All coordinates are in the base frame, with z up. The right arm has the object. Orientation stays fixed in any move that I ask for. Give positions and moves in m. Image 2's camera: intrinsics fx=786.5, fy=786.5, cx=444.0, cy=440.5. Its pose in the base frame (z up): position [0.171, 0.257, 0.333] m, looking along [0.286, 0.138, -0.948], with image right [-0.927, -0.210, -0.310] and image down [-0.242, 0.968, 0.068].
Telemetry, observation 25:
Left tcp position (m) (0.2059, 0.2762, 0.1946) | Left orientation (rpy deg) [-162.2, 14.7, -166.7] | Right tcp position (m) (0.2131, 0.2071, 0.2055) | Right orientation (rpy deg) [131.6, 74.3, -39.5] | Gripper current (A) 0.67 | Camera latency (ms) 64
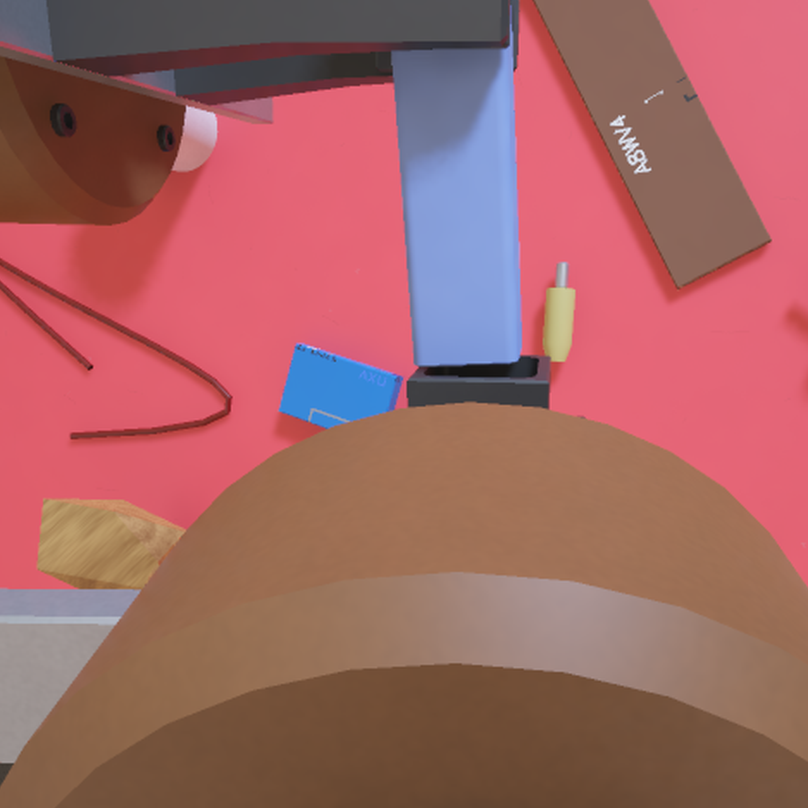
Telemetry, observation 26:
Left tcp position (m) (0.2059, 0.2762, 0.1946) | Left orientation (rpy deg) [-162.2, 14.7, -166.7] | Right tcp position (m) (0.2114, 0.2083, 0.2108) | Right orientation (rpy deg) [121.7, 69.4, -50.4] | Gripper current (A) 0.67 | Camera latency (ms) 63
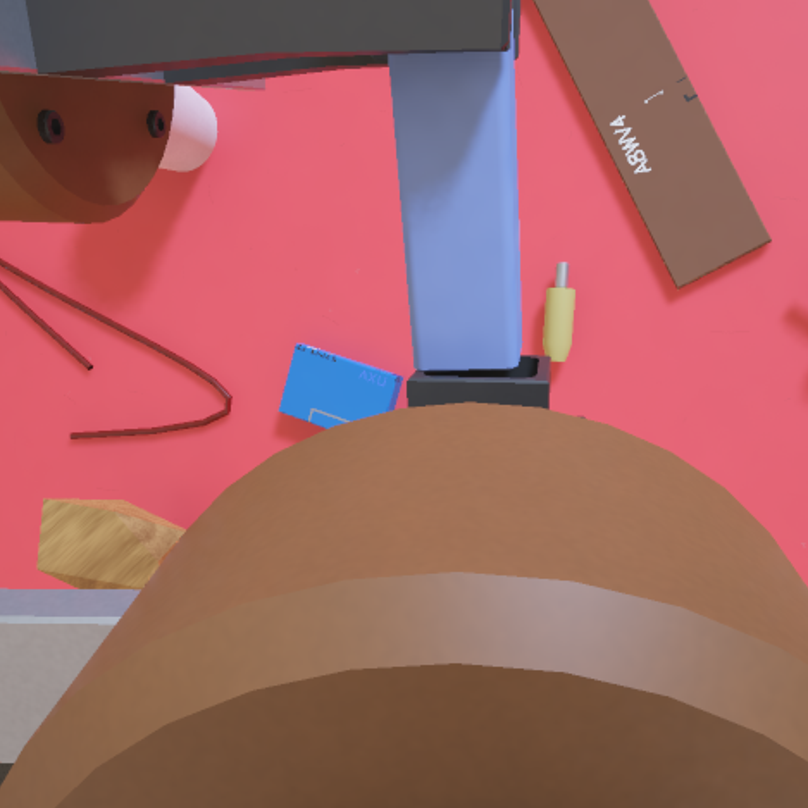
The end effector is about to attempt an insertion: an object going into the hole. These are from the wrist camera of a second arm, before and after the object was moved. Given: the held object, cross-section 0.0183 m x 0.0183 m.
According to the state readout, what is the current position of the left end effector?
(0.2059, 0.2762, 0.1946)
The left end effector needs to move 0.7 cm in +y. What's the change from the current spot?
(0.0000, 0.0070, 0.0000)
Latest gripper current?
0.67 A
